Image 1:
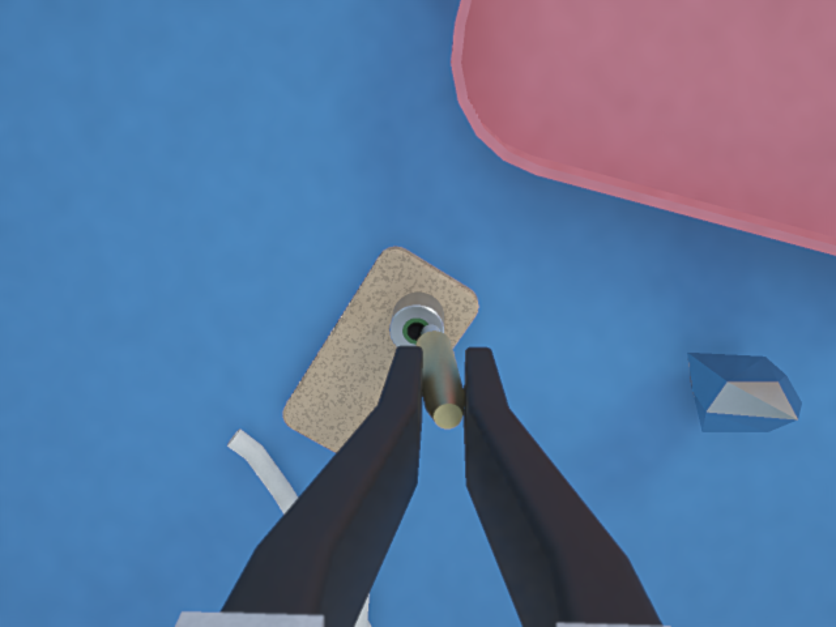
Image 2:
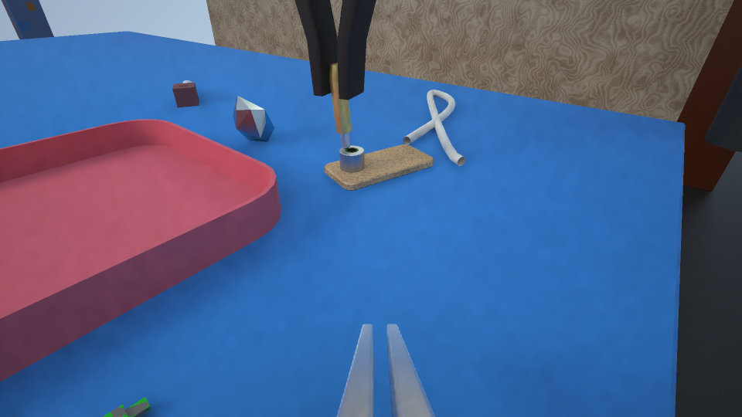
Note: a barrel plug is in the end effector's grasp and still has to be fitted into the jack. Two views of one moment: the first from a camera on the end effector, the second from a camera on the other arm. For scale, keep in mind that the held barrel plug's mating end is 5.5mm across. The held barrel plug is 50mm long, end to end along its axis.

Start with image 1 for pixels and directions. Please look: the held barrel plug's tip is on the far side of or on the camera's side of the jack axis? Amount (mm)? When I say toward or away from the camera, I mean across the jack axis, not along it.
Camera's side, 0.4 mm
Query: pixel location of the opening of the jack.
(416, 331)
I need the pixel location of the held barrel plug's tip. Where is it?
(430, 332)
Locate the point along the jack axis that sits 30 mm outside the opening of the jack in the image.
(411, 375)
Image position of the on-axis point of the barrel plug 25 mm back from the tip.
(438, 368)
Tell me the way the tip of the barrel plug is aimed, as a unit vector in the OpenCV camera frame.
[-0.07, -0.36, 0.93]
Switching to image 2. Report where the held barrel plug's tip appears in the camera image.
(346, 147)
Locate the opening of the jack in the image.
(351, 150)
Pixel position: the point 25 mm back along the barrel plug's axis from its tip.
(341, 108)
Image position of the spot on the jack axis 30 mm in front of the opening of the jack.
(350, 102)
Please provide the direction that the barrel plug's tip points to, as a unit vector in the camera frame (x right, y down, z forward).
[0.08, 0.87, 0.49]
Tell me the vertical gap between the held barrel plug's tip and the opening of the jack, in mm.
0.9 mm
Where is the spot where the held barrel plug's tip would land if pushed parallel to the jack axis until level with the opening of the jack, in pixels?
(346, 149)
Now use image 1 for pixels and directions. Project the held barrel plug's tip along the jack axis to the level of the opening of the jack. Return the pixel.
(430, 331)
